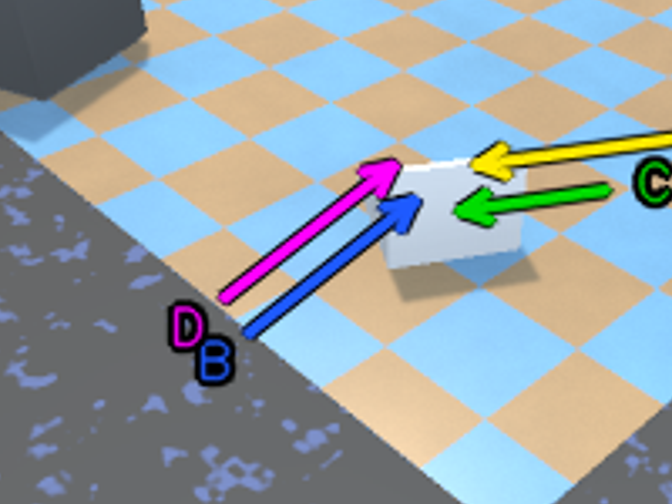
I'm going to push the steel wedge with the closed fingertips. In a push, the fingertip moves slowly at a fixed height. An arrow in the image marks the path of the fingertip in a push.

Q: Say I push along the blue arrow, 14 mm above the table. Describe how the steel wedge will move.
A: It slides along with almost no turn.
